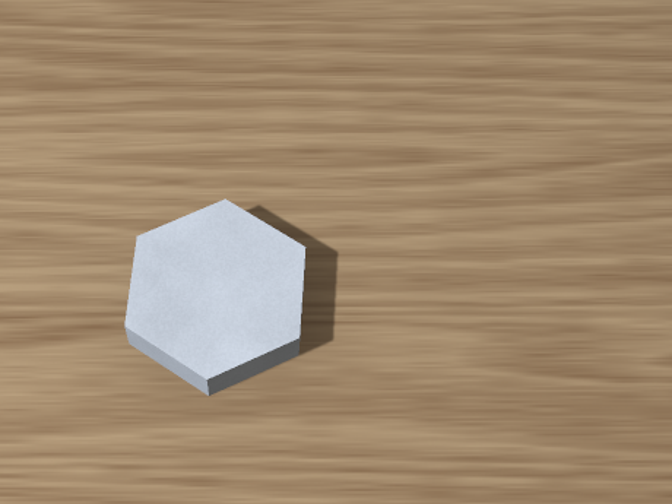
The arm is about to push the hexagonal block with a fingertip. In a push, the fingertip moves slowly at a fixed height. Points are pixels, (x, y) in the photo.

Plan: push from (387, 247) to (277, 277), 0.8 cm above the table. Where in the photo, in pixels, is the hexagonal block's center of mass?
(217, 295)

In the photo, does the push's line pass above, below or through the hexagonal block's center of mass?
Through it

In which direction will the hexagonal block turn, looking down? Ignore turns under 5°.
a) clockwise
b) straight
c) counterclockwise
b
